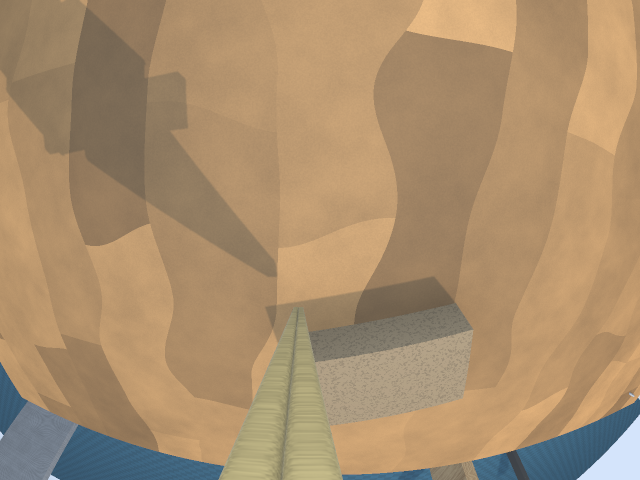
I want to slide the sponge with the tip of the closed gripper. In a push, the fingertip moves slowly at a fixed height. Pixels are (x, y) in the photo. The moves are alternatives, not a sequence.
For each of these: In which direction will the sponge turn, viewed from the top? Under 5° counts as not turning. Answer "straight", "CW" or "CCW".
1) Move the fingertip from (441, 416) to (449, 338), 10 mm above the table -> CCW
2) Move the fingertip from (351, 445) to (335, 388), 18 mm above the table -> CW
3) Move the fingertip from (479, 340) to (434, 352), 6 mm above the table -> straight
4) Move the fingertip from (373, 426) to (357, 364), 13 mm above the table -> CW
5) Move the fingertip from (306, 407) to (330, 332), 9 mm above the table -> CW
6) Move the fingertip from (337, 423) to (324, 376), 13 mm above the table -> CW
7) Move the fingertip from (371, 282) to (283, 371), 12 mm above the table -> CCW
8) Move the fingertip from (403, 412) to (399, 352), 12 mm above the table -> CCW
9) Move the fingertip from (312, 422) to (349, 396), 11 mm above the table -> CW
